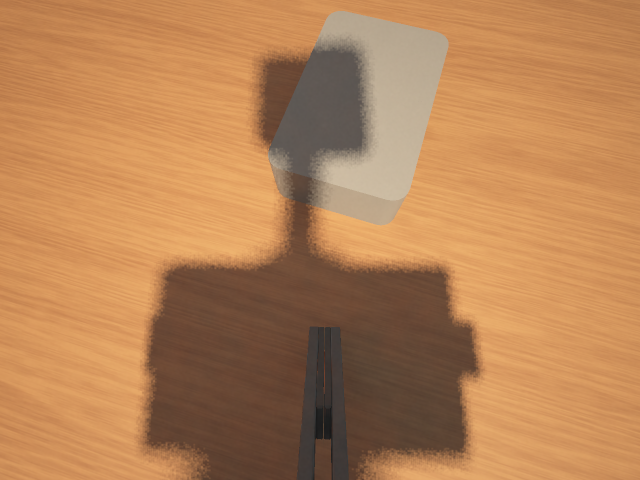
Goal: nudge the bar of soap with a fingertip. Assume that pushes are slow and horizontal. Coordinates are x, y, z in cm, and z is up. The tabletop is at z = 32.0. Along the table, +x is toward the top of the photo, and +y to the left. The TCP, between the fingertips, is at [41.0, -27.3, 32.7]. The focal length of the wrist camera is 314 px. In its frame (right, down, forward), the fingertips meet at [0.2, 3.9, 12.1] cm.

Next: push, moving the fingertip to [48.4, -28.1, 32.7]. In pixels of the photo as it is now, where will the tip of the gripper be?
[341, 171]

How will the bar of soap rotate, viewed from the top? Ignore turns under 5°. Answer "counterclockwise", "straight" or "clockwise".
straight

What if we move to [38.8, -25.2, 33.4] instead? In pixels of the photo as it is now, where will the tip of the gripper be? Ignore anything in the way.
[262, 408]
